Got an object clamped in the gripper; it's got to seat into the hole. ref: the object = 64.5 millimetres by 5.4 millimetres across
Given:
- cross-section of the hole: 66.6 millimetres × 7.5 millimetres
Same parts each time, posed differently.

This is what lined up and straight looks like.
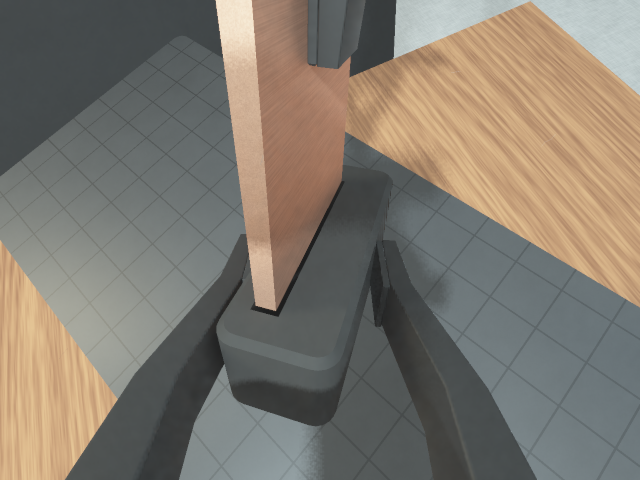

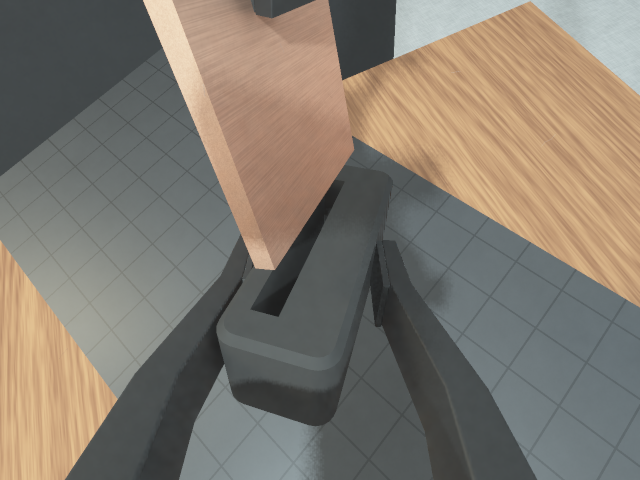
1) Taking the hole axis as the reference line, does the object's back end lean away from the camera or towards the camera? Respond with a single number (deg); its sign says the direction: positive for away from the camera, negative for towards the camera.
4.7
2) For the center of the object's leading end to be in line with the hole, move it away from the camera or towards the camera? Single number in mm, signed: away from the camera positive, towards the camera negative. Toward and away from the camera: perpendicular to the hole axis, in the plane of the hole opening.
-2
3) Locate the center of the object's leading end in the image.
(314, 197)
